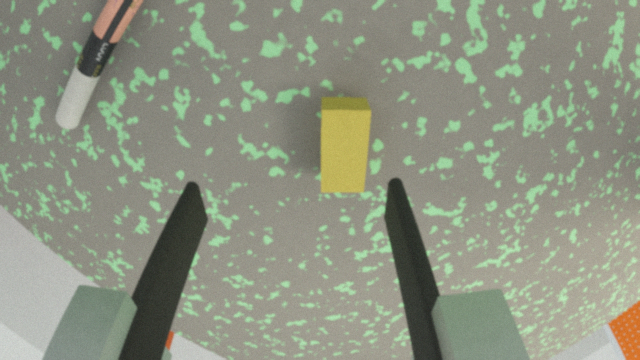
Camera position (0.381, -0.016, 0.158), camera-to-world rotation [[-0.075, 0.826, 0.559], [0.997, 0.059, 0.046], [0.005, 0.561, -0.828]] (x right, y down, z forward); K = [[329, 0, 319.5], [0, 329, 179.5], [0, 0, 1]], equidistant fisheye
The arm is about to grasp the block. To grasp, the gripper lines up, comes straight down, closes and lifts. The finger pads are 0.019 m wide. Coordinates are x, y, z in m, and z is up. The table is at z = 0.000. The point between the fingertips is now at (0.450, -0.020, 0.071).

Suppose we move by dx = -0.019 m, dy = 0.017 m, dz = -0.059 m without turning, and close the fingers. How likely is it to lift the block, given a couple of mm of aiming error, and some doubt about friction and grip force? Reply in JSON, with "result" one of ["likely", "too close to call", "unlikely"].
{"result": "too close to call"}

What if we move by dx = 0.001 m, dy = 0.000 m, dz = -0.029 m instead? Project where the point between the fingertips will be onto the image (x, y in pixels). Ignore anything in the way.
(297, 161)

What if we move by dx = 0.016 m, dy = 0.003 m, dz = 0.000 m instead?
(300, 237)
